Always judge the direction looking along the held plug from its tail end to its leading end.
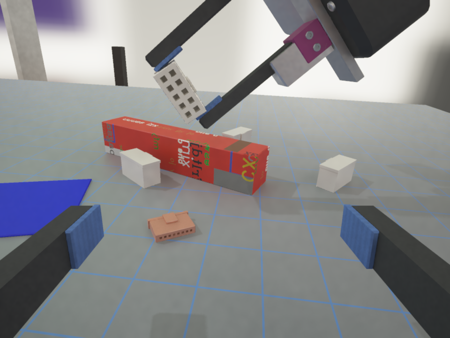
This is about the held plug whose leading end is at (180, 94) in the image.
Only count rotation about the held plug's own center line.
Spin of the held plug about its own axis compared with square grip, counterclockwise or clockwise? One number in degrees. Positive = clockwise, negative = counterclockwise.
-6.7
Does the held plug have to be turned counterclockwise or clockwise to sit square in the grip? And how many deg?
6.7 degrees clockwise
